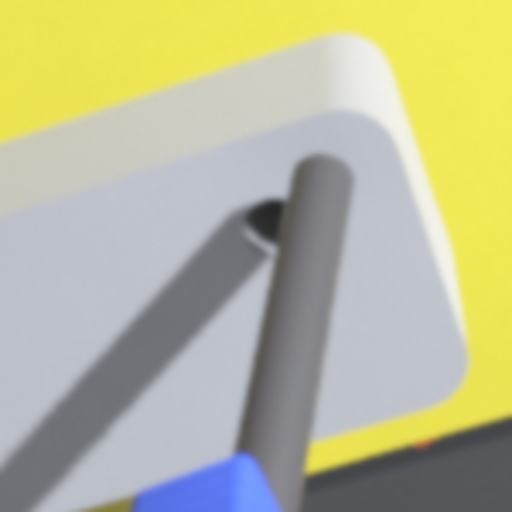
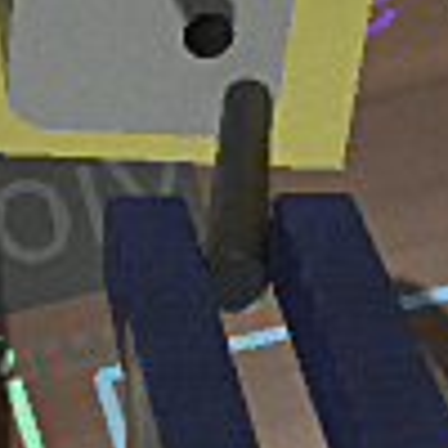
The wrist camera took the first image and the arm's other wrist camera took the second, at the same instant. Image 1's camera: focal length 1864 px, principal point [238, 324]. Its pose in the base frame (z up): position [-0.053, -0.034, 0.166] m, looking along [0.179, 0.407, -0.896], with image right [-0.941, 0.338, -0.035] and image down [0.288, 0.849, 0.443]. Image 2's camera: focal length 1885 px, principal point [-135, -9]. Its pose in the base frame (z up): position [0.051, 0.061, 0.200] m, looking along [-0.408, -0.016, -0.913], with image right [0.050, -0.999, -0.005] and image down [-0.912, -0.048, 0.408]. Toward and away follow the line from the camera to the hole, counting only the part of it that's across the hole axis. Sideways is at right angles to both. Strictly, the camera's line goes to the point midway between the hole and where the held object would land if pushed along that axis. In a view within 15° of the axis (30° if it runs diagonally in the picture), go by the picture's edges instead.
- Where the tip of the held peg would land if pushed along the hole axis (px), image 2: [242, 86]
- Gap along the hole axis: 3 mm
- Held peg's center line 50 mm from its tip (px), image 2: [235, 263]
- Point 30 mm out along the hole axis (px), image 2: [262, 181]
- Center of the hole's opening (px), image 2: [208, 35]
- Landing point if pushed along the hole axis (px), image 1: [323, 161]
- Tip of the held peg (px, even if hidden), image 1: [323, 175]
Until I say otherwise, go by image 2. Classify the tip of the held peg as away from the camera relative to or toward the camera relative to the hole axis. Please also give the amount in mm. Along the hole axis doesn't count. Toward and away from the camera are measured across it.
Away, 7 mm
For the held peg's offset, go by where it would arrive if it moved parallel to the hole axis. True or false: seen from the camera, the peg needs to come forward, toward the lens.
True
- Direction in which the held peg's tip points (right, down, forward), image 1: [0.15, -0.67, 0.73]
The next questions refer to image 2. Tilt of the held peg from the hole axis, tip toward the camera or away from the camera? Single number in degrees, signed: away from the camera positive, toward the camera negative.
16.2
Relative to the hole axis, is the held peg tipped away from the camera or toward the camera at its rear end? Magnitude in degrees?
Toward, 16.2°
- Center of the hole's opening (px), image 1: [274, 227]
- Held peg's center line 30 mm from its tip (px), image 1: [272, 445]
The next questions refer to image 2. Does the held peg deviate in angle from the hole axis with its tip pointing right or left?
Right
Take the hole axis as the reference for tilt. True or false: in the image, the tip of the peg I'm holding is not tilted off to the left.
True
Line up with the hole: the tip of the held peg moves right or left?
Left
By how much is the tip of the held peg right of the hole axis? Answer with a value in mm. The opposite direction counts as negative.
1
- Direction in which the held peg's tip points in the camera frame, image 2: [0.21, -0.20, 0.96]
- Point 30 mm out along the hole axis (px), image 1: [267, 402]
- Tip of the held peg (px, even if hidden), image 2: [247, 101]
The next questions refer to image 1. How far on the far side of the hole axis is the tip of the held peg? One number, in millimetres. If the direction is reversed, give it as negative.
-6
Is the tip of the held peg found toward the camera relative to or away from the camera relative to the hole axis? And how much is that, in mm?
Toward, 6 mm
